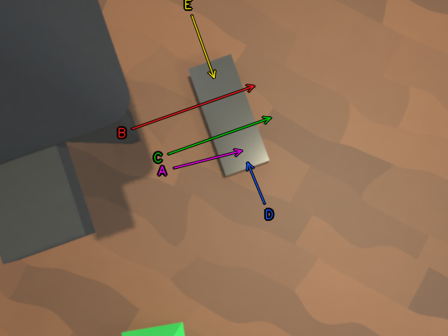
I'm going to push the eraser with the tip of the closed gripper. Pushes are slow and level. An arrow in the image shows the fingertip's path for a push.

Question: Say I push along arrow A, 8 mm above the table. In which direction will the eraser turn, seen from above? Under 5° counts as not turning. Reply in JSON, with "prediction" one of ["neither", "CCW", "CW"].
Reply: {"prediction": "CCW"}

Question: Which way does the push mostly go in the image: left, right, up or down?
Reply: right

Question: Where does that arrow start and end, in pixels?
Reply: From [174, 168] to [241, 150]
